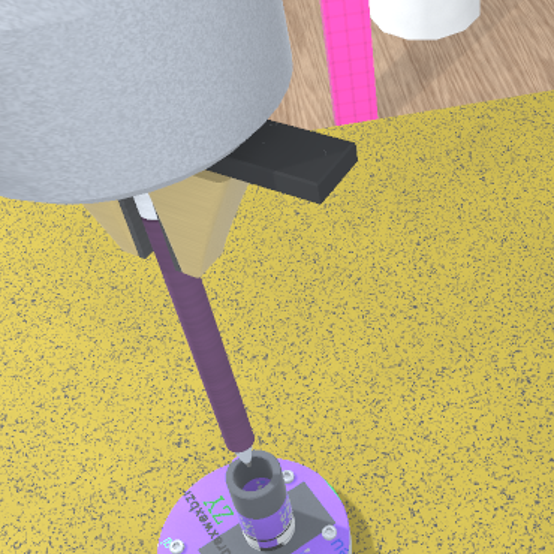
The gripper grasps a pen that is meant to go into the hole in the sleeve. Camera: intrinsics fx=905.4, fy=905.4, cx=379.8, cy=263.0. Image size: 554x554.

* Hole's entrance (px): (253, 473)
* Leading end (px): (249, 465)
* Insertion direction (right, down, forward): [0.06, 0.70, 0.71]
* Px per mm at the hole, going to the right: 2.9
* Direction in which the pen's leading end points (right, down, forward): [0.12, 0.75, 0.66]
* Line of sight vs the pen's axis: 39°

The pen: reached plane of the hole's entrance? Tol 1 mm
No
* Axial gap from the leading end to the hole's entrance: 4 mm
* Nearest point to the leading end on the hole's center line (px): (251, 467)
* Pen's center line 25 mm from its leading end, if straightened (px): (236, 424)
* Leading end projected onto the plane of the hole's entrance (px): (250, 471)

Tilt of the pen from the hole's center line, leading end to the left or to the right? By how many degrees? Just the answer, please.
2° right

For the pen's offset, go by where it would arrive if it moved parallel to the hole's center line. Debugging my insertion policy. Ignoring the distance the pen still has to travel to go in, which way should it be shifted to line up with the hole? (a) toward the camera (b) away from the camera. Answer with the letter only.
a

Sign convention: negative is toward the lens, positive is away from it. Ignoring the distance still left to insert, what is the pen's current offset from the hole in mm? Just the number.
1

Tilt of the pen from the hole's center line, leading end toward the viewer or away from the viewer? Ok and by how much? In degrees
5° toward
